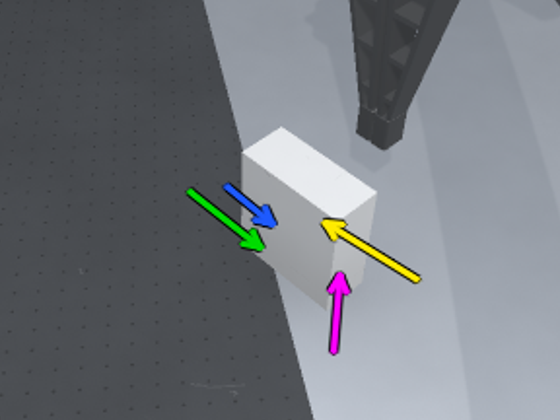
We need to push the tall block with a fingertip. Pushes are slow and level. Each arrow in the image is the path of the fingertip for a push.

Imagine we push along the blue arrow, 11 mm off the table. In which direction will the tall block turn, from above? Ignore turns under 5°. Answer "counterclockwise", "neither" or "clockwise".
neither
